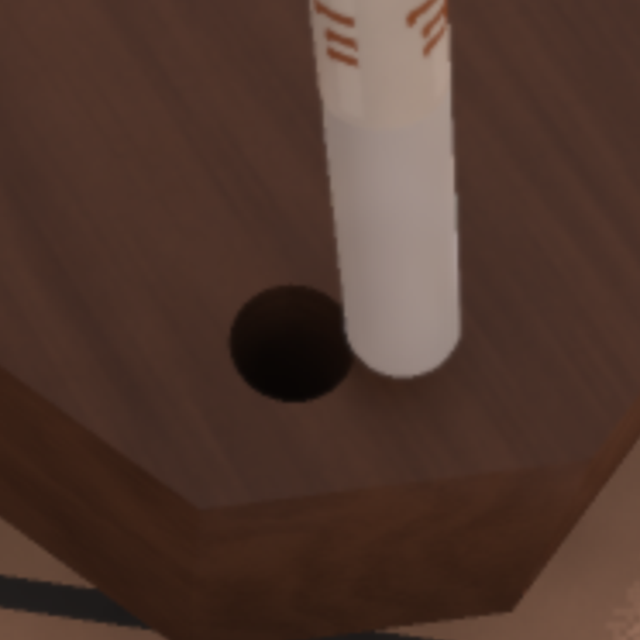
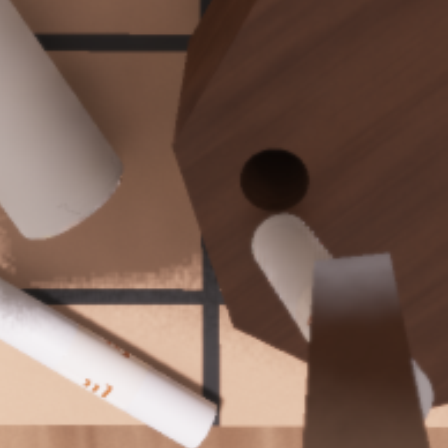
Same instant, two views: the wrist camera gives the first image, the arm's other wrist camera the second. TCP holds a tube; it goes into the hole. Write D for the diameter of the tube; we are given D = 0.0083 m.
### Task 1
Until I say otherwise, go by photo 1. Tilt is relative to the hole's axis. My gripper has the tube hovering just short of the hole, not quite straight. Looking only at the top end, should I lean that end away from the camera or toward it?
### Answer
Toward the camera.

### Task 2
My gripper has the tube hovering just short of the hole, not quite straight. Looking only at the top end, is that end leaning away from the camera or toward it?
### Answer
Away from the camera.

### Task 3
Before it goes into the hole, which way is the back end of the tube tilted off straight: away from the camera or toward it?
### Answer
The back end is tilted 12.1° away from the camera.

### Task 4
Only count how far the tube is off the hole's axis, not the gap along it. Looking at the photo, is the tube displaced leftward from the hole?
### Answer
No

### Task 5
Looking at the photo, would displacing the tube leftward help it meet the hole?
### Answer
Yes

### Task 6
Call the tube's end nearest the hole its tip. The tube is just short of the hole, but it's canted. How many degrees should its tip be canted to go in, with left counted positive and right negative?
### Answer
+10.8°

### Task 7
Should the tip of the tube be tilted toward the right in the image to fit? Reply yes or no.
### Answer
no
